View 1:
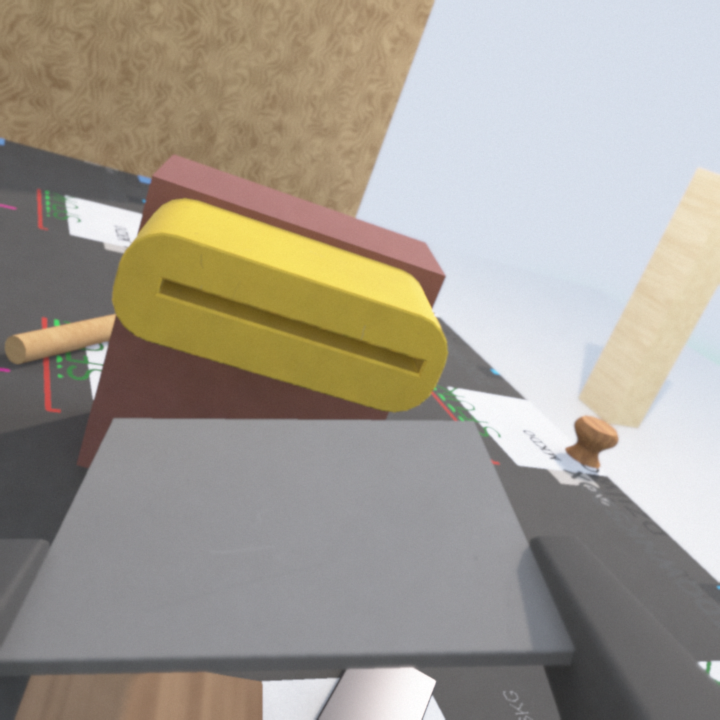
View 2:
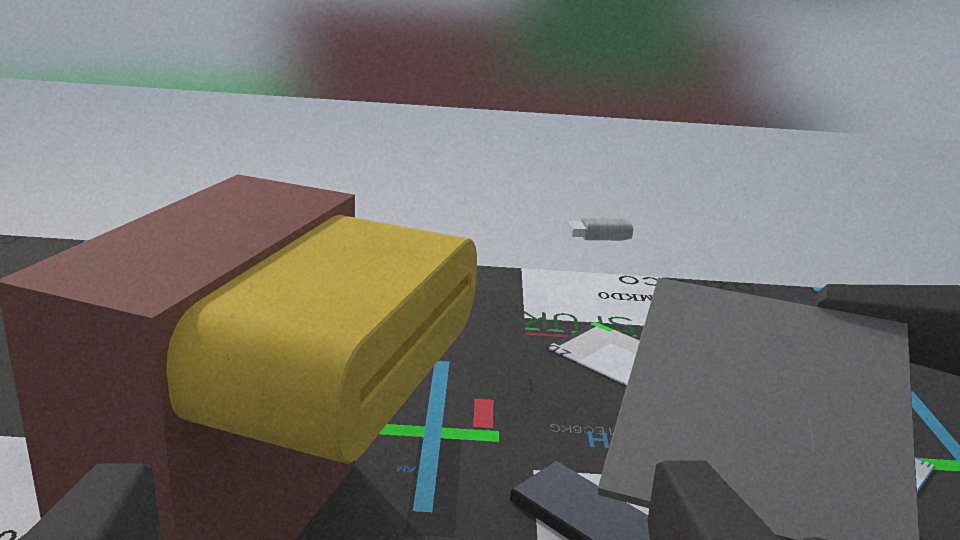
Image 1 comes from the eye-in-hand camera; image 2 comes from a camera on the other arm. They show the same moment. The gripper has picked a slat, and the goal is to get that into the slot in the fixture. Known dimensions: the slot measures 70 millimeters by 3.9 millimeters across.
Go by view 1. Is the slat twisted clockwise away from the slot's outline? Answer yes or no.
No
